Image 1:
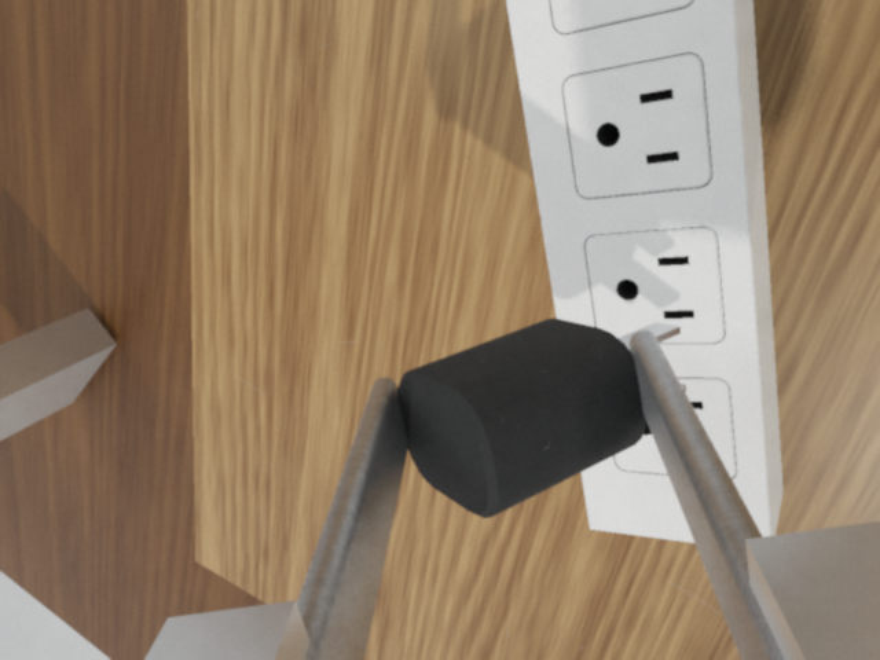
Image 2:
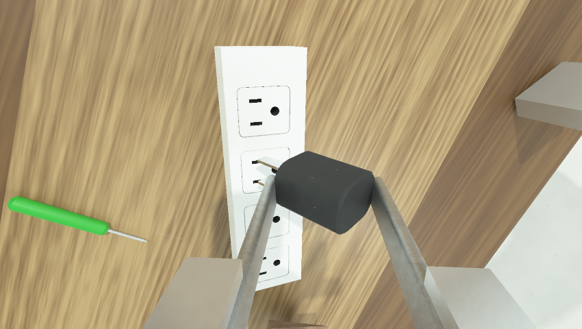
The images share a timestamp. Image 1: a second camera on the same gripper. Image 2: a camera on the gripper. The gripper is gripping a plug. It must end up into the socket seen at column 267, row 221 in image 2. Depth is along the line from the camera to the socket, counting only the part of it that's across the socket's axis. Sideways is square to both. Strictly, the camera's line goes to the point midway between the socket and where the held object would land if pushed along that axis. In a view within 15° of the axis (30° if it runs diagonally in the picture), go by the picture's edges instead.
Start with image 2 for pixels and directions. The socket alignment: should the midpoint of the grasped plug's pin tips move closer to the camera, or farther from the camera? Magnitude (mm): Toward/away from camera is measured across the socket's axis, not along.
farther, 41.7 mm
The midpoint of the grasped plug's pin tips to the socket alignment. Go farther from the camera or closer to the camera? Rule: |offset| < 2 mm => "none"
farther
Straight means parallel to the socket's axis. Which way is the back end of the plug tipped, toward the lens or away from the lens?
Away from the lens
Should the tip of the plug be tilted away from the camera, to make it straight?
Yes
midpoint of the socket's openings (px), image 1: (635, 131)
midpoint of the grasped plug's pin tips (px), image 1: (654, 351)
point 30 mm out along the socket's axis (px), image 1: (592, 157)
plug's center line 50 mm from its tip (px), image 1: (461, 435)
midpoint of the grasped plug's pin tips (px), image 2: (268, 166)
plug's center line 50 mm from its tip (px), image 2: (348, 199)
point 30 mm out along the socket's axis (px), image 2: (282, 249)
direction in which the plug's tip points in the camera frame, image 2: [-0.76, -0.29, 0.58]
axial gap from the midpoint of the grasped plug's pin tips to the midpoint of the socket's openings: 14.8 mm
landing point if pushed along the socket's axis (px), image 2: (261, 157)
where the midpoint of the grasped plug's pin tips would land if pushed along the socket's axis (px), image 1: (669, 325)
